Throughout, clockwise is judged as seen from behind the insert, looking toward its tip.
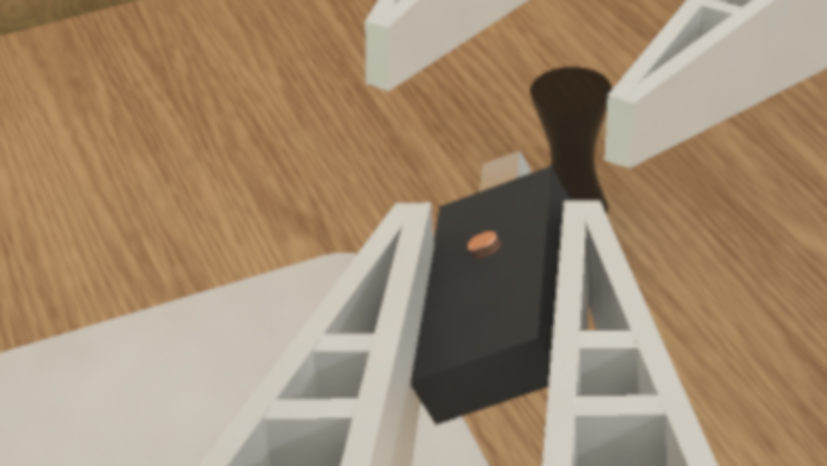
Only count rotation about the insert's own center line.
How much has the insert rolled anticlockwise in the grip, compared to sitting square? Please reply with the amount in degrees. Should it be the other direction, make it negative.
+22.6
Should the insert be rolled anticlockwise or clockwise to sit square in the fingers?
clockwise
